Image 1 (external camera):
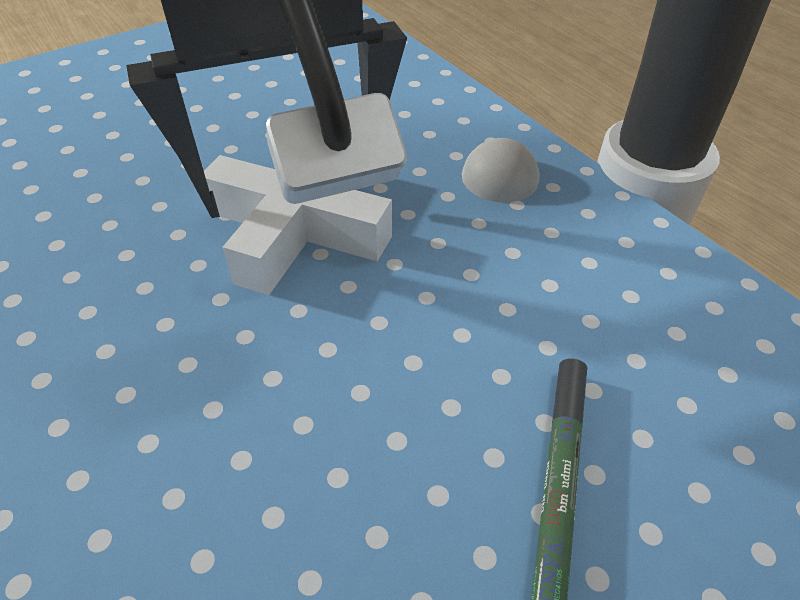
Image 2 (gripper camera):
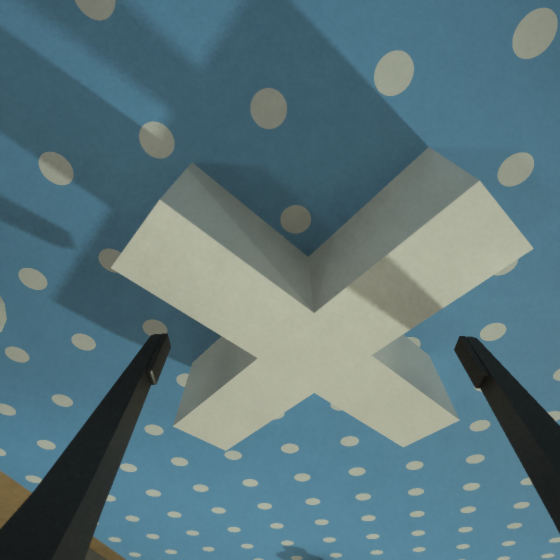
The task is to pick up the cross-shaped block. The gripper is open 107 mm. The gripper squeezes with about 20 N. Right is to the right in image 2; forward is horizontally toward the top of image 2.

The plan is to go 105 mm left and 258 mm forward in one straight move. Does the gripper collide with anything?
Yes
